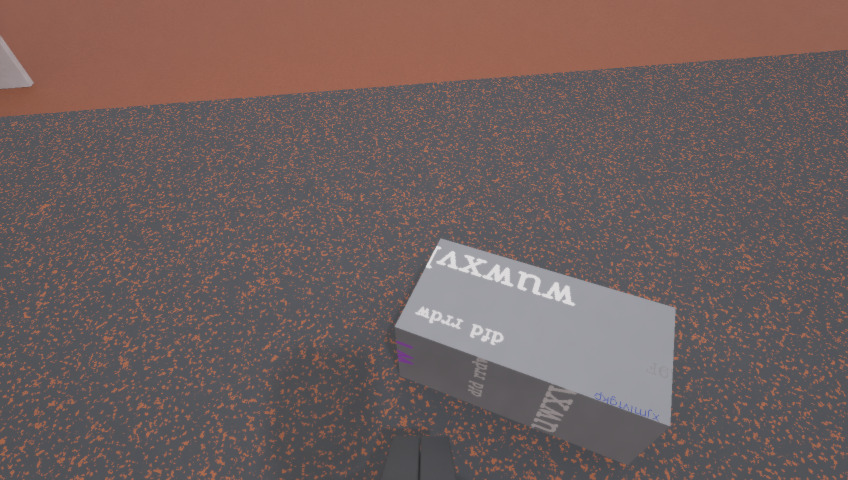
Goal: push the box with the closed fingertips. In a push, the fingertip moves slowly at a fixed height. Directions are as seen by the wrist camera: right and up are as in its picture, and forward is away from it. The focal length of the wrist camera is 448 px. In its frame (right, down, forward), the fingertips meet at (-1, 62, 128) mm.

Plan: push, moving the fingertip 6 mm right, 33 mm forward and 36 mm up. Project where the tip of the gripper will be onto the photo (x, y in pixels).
(436, 311)

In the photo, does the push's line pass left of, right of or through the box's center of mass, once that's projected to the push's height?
Left of it

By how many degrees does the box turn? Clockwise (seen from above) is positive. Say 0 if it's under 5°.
26
